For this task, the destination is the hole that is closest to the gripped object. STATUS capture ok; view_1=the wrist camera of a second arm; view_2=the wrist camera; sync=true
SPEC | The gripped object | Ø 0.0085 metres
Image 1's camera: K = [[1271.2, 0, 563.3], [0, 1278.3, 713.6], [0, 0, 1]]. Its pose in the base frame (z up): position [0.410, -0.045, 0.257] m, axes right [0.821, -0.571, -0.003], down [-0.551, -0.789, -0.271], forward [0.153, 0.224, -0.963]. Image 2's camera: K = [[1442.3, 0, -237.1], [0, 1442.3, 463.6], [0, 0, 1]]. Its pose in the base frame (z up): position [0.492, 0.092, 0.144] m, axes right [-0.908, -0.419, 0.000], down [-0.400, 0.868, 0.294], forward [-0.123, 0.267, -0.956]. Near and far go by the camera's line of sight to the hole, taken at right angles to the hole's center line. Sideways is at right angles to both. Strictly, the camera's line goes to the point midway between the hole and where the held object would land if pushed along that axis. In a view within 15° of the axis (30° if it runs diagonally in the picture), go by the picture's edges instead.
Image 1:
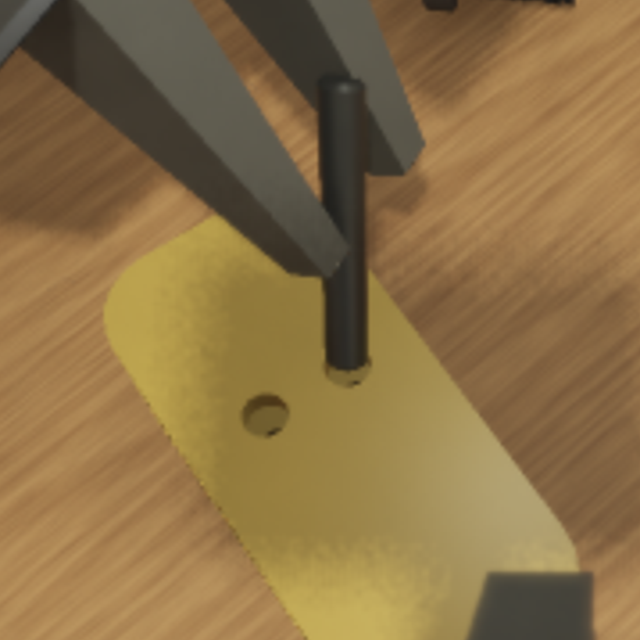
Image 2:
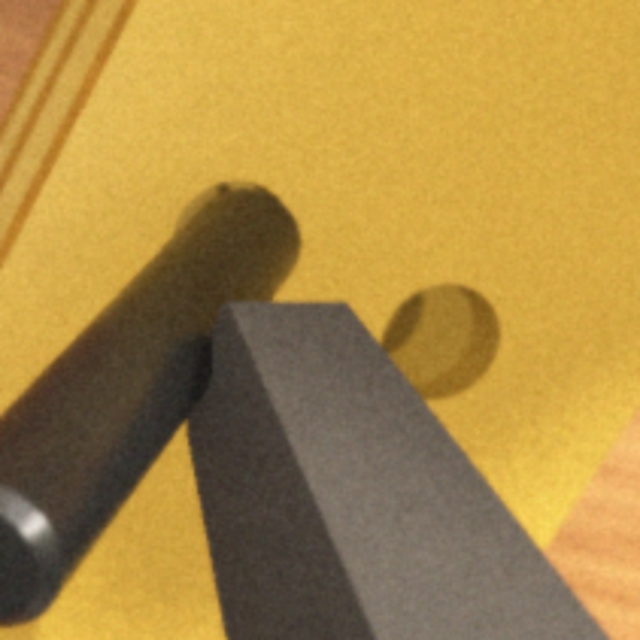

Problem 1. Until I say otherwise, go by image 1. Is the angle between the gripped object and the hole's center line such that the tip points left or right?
Left
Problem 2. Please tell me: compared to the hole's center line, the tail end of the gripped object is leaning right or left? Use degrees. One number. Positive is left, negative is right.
-15
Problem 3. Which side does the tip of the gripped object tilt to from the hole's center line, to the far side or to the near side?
Near side
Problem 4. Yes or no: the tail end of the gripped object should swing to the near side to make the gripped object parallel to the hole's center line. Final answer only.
Yes
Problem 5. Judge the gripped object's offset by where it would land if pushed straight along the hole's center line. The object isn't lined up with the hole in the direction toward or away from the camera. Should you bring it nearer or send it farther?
Farther
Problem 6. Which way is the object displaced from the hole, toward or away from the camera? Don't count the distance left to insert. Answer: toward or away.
toward
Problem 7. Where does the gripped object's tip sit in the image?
[346, 363]
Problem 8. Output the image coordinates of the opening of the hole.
[347, 365]
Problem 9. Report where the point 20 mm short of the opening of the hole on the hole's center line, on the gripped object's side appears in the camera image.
[329, 307]
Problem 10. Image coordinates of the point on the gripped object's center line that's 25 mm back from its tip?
[344, 238]
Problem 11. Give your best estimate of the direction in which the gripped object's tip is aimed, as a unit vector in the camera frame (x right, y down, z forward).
[-0.10, 0.74, 0.67]
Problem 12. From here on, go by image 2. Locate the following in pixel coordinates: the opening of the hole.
[231, 241]
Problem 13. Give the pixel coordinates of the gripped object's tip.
[246, 239]
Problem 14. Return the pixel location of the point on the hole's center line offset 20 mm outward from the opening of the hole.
[326, 286]
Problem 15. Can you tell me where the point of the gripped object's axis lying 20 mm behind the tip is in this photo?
[169, 331]
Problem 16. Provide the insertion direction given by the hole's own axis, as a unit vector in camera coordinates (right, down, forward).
[0.00, -0.29, 0.96]
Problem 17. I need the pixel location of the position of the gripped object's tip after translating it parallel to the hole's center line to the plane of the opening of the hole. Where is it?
[238, 235]
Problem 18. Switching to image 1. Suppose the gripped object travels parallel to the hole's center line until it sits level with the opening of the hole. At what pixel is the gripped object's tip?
[348, 368]
